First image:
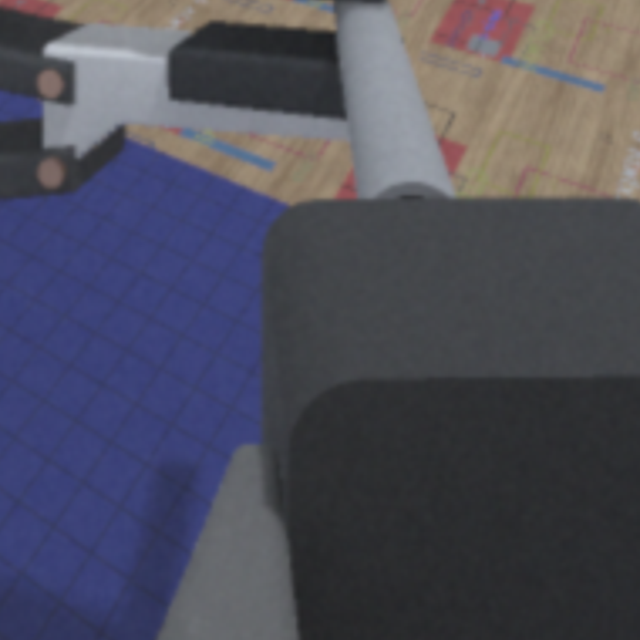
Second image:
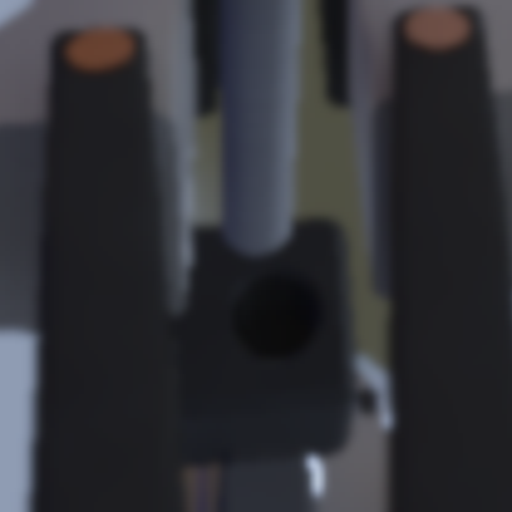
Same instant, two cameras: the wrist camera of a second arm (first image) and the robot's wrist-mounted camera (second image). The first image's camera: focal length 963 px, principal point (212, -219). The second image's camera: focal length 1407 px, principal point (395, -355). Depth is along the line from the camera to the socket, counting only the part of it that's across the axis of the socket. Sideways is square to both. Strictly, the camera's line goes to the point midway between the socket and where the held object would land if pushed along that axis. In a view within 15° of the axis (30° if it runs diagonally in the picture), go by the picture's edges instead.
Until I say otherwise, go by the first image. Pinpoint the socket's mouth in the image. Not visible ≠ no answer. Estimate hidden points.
(445, 349)

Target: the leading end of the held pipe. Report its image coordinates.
(413, 232)

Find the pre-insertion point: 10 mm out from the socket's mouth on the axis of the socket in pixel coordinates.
(412, 270)

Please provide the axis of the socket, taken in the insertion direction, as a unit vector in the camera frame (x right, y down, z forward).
[0.02, 0.03, -1.00]

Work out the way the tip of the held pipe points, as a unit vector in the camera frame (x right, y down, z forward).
[-0.09, 0.04, -1.00]

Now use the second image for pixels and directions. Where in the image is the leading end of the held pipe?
(256, 222)

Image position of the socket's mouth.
(275, 312)

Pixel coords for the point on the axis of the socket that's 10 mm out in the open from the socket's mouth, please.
(276, 280)

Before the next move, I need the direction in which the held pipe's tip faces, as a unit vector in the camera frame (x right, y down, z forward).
[-0.07, 0.82, 0.57]

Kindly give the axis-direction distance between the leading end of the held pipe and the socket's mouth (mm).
21.6

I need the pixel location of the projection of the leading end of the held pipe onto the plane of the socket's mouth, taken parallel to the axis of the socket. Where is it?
(255, 294)

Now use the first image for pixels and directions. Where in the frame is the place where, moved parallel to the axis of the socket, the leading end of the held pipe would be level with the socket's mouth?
(484, 389)

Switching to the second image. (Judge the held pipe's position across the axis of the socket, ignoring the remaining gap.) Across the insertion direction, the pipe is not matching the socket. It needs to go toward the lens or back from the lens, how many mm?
Toward the lens, 2.6 mm.

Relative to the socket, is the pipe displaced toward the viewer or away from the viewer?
Away from the viewer

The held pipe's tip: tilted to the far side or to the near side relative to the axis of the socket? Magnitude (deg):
6° to the near side

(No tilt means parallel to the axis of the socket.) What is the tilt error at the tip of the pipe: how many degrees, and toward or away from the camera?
6° toward the camera
